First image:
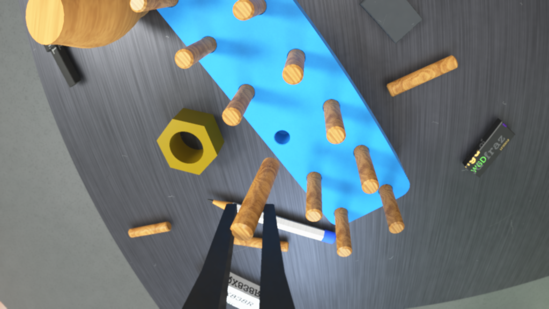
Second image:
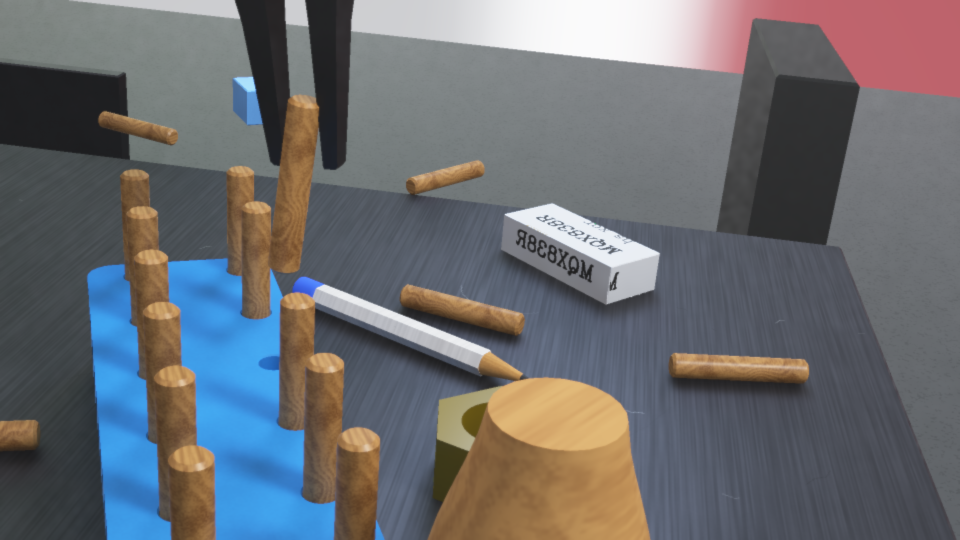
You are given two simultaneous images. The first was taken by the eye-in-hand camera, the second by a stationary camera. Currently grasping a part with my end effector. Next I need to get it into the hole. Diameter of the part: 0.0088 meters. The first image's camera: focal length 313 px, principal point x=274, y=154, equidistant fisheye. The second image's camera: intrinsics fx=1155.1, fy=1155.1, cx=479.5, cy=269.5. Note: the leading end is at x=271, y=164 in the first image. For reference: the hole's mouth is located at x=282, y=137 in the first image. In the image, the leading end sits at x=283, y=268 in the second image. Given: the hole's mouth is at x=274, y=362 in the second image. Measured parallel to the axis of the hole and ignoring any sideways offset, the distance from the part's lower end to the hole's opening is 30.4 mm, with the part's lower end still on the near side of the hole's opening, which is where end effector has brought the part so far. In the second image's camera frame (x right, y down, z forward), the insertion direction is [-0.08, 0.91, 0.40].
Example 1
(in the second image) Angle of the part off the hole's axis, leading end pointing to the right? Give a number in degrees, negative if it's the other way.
-6
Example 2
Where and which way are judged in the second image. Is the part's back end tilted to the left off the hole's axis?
No
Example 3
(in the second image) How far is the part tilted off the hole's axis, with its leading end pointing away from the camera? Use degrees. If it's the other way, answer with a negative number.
3
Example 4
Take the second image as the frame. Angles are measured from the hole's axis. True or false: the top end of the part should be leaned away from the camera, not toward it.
True
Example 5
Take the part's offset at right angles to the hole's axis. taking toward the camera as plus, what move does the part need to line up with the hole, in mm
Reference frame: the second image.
-2 mm
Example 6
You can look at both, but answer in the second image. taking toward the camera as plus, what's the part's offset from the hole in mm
+2 mm
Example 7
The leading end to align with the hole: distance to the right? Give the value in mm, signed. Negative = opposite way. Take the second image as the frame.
-2
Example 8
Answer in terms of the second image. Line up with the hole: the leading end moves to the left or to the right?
Left
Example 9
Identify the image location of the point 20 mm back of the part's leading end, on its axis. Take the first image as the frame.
x=261, y=187
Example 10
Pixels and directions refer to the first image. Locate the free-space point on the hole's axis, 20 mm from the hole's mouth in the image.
x=279, y=154
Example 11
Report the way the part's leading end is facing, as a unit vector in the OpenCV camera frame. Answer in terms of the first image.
[0.22, -0.49, 0.85]
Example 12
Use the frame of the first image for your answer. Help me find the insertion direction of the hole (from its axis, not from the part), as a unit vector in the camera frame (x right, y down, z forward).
[0.10, -0.49, 0.87]
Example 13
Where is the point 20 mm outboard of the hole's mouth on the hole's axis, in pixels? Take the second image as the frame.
x=274, y=299
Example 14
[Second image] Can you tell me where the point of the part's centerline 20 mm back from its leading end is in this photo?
x=291, y=203
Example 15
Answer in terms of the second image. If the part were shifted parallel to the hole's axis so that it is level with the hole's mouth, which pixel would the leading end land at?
x=282, y=364
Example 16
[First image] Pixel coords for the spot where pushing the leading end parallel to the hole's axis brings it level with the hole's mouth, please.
x=277, y=136
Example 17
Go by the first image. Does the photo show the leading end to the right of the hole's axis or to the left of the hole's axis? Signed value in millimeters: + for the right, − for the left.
-3
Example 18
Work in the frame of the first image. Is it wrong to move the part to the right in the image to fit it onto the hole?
No
